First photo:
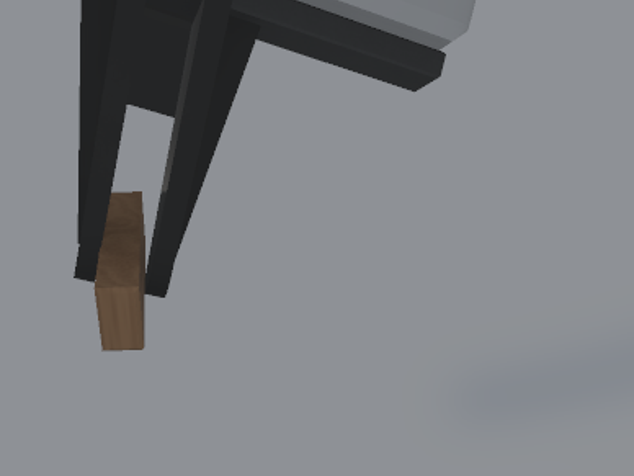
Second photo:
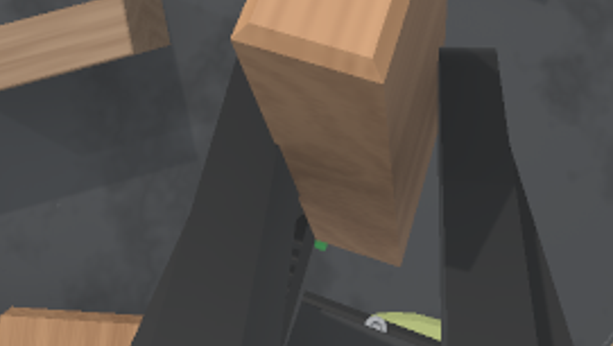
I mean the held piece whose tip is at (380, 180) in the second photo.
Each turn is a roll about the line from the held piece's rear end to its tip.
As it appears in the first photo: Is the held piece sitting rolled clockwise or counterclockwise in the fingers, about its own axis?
counterclockwise
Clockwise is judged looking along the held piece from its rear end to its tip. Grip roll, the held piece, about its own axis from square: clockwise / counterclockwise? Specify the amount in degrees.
clockwise, 16.3 degrees
